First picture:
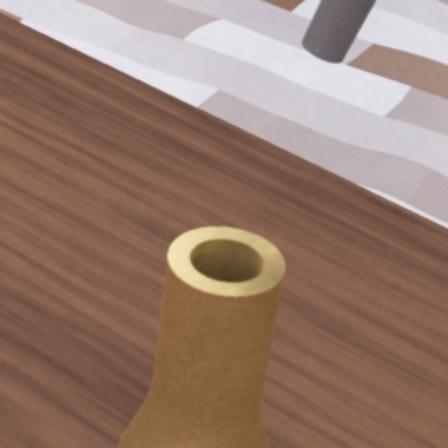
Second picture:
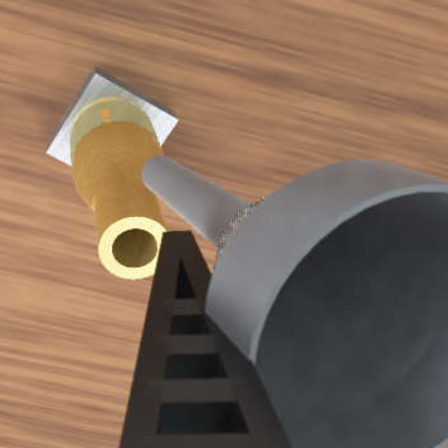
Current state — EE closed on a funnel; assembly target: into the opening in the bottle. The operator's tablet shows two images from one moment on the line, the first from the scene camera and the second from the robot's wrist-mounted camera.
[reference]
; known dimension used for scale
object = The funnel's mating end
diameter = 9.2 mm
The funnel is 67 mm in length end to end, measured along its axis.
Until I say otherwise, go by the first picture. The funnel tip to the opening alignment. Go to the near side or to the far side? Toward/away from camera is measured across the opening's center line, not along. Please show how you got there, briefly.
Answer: The first picture: tip at (322, 50), opening at (226, 260)
The second picture: tip at (158, 172), opening at (134, 248)
Let g be the gap along the axis, d the offset away from the first picture's camera, and s the offset to the right in the first picture
s ≈ 9.3 mm
In the first picture it looks 35.4 mm out along the axis: 0.82 g + 0.57 d - 0.01 s = 35.4
In the second picture it looks -14.0 mm out along the axis: 0.53 g - 0.85 d - 0.04 s = -14.0
Solving: g = 22.4 mm, d = 30.0 mm
So: near side
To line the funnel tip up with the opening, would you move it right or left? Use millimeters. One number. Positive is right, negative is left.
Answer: -9.3
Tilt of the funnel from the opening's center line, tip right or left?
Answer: left
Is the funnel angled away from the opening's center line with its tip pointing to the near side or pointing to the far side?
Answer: near side
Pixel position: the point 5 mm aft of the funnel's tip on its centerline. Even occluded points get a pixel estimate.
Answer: (336, 23)
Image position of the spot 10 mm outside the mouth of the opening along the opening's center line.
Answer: (234, 206)
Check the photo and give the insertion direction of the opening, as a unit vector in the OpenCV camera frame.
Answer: [-0.07, 0.77, 0.63]
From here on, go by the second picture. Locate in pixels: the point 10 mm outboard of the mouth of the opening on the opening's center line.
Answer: (139, 270)
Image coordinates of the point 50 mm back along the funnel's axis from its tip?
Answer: (305, 277)
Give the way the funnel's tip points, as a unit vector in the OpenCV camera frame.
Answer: [-0.25, -0.27, 0.93]
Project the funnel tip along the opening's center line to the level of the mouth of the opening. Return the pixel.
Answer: (145, 132)
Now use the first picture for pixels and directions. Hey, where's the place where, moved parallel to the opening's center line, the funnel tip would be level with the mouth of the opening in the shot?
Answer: (300, 169)
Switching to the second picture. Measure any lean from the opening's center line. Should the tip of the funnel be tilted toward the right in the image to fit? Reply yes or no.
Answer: yes
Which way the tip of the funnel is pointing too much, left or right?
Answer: It points too much to the left.
